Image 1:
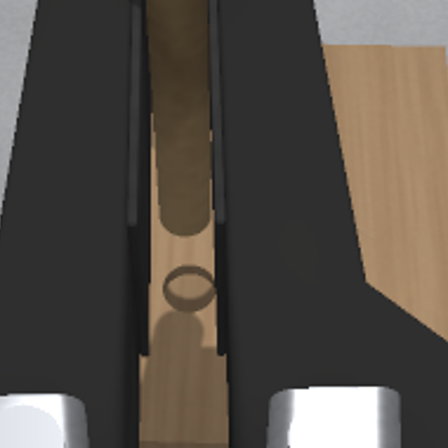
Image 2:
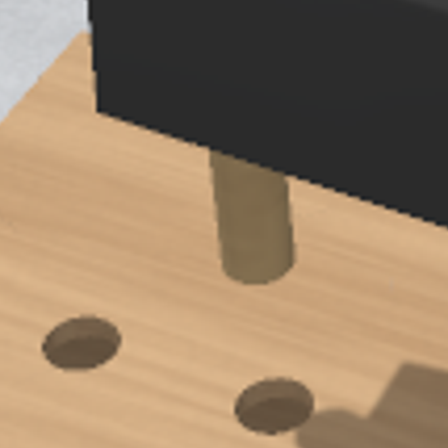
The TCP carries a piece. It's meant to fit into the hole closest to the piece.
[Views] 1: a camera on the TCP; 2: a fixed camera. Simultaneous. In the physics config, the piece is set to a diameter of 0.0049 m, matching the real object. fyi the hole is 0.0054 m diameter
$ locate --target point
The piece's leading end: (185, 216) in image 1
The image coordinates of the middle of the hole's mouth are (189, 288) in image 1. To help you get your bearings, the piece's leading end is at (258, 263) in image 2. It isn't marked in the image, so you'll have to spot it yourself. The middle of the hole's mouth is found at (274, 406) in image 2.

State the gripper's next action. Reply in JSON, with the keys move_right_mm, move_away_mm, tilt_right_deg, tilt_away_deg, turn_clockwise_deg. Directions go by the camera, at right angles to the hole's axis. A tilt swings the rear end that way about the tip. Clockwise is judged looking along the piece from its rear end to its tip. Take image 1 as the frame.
{"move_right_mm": 0.1, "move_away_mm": 0.0, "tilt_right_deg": 0, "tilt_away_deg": 0, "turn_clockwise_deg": 0}
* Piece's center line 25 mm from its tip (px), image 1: (178, 39)
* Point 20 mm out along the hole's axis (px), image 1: (184, 170)
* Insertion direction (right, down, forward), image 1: [0.02, 0.73, 0.69]
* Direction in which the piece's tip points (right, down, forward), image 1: [0.02, 0.73, 0.69]
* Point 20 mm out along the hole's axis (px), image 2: (250, 178)
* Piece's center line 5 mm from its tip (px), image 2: (252, 206)
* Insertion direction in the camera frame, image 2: [0.04, 0.87, 0.50]
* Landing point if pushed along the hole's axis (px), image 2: (273, 406)
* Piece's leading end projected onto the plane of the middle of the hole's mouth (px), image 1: (188, 288)
